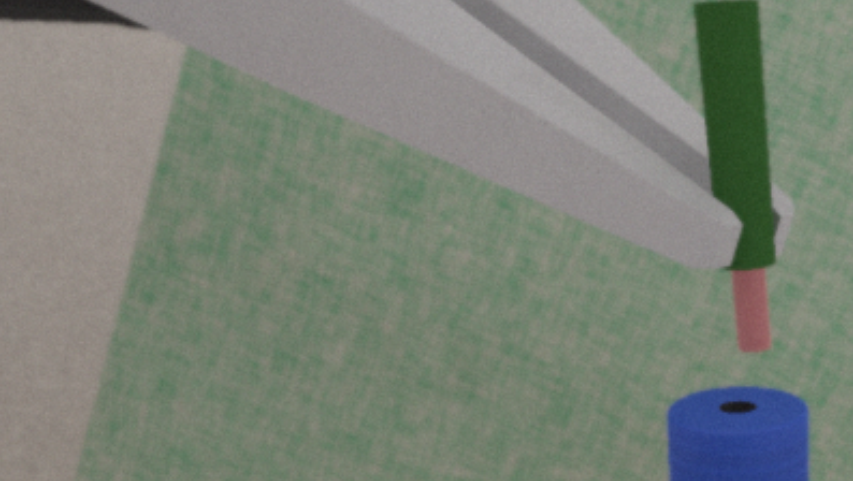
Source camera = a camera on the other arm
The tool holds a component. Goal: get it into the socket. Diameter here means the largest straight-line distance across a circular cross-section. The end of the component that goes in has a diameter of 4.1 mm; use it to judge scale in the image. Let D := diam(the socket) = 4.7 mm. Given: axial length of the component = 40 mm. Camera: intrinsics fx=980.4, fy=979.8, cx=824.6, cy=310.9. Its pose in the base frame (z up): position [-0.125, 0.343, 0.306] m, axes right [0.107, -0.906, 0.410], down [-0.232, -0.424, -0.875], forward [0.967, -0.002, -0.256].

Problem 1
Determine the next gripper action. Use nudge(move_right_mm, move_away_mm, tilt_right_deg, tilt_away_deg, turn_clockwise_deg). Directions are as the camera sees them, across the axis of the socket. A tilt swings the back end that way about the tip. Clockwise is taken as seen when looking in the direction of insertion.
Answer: nudge(-2.2, 2.8, 4, 1, 0)
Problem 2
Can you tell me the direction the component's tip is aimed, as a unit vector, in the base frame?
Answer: [0.02, -0.47, -0.88]
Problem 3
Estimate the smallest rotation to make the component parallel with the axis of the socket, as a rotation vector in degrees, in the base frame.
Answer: [3, 1, -1]
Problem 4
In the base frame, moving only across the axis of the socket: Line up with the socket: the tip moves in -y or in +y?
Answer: +y
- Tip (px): (754, 347)
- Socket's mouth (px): (737, 407)
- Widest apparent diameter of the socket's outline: 37 px
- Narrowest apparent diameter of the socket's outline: 12 px
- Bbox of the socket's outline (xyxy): [719, 401, 756, 413]
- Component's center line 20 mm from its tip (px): (741, 182)
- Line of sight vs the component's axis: 73.8 degrees
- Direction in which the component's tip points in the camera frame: [0.06, 0.97, 0.25]
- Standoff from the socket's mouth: 8 mm
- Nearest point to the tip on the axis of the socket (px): (736, 342)
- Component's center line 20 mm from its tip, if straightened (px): (751, 182)
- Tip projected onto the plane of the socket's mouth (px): (755, 414)
